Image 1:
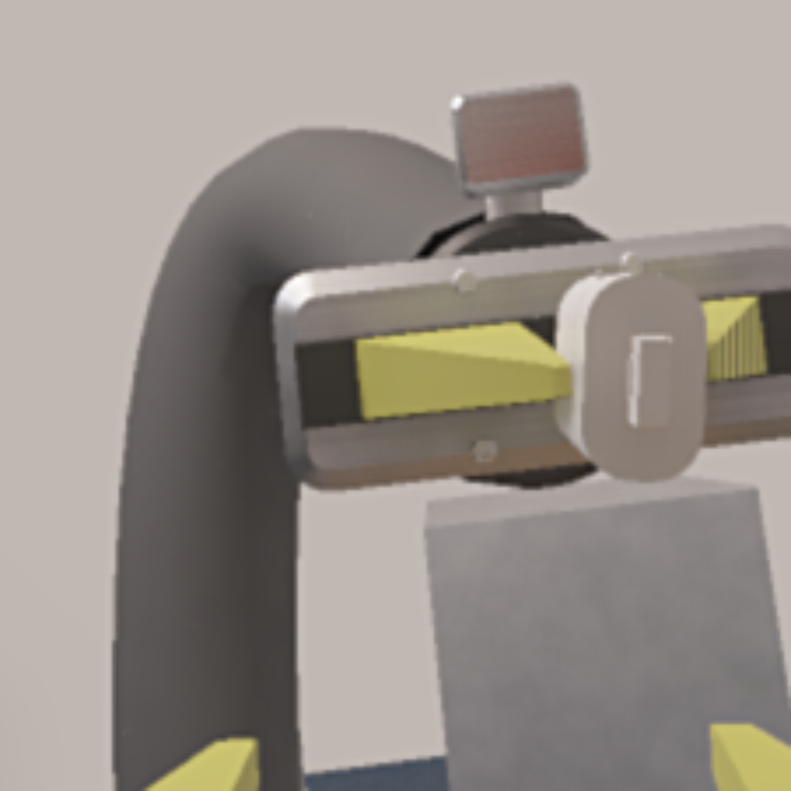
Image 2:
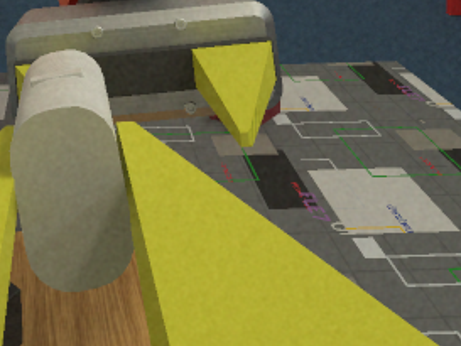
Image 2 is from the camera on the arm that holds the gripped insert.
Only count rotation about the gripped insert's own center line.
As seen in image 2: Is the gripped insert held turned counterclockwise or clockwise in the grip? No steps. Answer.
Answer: Counterclockwise
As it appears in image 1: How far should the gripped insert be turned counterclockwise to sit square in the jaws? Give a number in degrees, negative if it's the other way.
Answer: 9
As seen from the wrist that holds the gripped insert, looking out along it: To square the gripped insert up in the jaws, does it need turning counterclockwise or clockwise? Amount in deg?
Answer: Clockwise, 9°
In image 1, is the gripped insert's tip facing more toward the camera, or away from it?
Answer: Toward
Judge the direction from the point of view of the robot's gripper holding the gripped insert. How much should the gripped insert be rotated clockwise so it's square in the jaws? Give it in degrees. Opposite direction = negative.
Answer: 9
